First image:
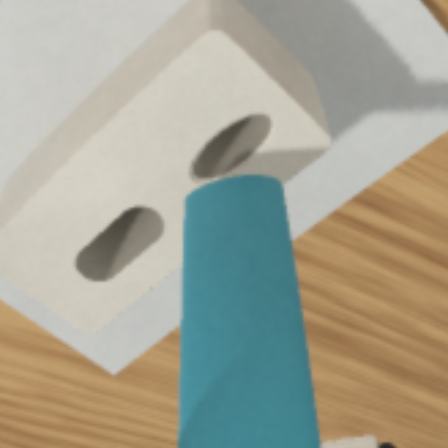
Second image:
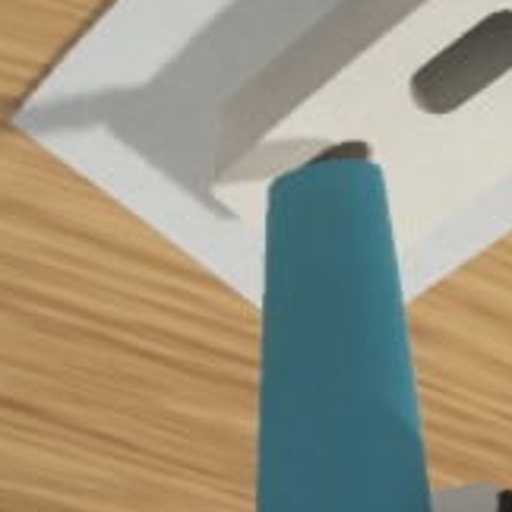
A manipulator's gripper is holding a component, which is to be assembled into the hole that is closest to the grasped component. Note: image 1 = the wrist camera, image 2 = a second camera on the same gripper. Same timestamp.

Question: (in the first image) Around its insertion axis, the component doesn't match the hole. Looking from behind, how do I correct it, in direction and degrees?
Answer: Counter-clockwise by 31°

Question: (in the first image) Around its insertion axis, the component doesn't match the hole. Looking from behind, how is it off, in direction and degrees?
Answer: Clockwise by 31°

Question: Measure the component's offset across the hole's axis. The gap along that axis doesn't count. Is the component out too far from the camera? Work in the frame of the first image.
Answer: Yes

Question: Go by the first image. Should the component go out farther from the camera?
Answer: No

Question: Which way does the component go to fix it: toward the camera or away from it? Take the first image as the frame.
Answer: Toward the camera, 5.9 mm.
